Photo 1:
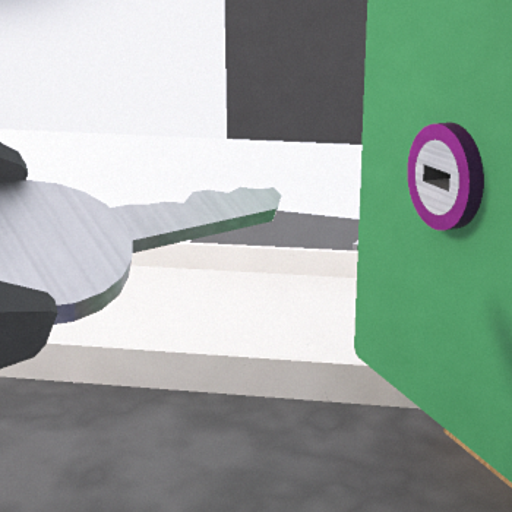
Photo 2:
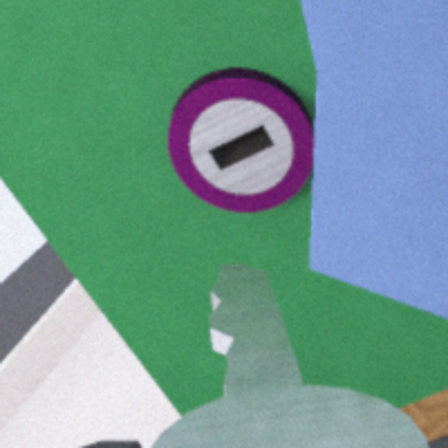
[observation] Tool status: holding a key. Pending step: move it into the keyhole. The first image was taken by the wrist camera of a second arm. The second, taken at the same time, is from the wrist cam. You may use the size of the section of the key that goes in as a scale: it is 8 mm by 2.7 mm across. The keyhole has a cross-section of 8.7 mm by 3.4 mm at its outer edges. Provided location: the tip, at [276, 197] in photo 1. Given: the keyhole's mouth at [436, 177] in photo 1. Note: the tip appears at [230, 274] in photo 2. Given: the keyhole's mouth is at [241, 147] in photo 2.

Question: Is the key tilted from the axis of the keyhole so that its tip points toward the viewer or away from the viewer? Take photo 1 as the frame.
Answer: away

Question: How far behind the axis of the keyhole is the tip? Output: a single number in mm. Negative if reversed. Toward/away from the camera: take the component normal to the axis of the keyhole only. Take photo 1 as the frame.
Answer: -1

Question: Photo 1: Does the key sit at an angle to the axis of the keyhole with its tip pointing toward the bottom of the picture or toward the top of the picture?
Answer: up

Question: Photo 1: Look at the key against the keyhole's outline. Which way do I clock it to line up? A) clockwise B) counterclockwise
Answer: B

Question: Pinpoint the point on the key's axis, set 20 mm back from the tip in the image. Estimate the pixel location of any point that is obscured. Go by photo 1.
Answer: [174, 219]

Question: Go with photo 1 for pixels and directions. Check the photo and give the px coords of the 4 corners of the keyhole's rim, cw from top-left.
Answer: [424, 164], [450, 173], [449, 191], [422, 181]

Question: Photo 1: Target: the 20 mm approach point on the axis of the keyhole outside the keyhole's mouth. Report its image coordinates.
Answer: [342, 188]

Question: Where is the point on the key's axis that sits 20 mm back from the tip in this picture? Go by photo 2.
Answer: [254, 358]

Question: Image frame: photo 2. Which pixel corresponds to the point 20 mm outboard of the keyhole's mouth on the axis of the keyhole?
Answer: [232, 220]

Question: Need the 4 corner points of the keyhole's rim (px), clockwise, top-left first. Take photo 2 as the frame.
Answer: [207, 150], [262, 124], [275, 144], [220, 170]

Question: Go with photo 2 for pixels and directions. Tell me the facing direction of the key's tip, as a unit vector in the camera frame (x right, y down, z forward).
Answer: [-0.25, -0.59, 0.77]

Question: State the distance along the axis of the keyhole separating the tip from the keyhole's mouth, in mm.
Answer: 33

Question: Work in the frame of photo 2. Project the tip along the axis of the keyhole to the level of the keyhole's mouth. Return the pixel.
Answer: [245, 146]

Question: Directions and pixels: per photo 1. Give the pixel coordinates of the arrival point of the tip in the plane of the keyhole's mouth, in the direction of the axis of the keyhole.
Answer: [438, 178]
